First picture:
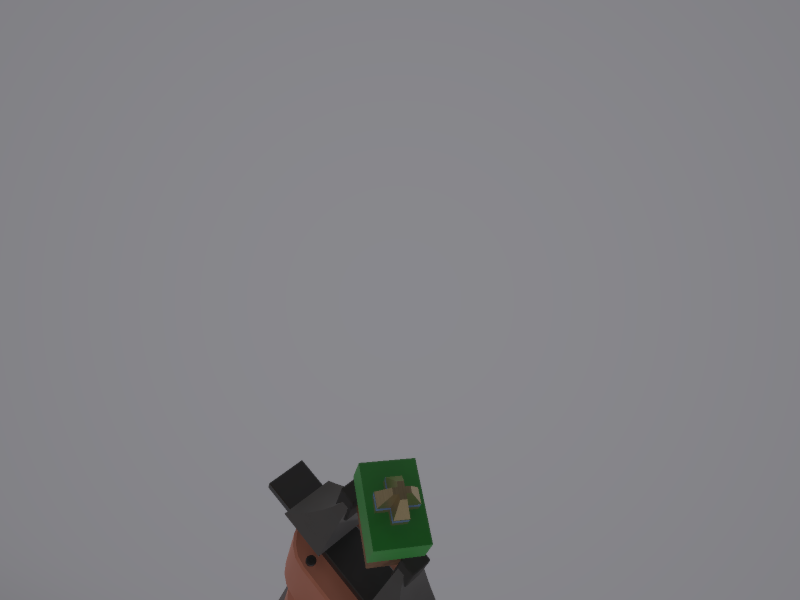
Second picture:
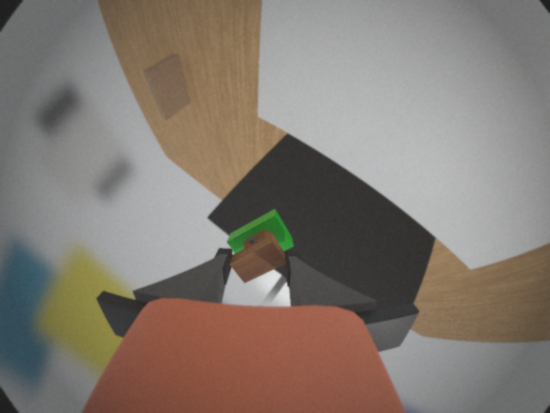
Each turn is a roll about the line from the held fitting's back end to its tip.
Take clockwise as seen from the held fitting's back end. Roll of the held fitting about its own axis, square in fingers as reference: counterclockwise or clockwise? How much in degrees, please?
32 degrees counterclockwise
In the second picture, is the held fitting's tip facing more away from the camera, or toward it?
Away
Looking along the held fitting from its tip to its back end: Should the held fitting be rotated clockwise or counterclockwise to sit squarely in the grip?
Counterclockwise
